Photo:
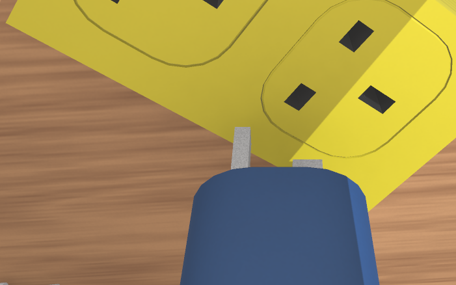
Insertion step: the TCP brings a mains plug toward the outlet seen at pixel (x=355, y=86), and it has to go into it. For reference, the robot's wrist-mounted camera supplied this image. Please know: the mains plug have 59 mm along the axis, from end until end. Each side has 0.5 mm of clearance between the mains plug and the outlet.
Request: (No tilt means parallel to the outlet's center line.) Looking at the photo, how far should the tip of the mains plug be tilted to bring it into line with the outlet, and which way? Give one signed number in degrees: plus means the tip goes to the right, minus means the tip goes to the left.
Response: -3°
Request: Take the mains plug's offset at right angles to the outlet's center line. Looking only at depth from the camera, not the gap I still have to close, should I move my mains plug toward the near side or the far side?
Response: Toward the near side.
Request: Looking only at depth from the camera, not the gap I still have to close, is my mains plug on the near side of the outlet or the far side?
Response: It's on the far side.
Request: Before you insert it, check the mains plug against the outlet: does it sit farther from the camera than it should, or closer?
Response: Farther
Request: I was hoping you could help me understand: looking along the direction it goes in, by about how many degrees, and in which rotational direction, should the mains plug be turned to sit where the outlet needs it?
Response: 37° clockwise
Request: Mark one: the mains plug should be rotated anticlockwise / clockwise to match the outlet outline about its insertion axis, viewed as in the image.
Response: clockwise
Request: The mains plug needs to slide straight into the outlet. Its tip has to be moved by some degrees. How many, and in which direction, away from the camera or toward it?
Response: 4 degrees, away from the camera.
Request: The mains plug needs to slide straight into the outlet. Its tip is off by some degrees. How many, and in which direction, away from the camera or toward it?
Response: 4 degrees, toward the camera.
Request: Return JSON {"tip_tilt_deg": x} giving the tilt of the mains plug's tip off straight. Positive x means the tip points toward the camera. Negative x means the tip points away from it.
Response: {"tip_tilt_deg": 4}
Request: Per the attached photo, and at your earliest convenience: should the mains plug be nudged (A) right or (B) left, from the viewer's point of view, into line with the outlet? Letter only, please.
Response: A
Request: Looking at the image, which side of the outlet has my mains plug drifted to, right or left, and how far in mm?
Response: Left, 23.0 mm
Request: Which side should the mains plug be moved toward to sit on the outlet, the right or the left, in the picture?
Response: right
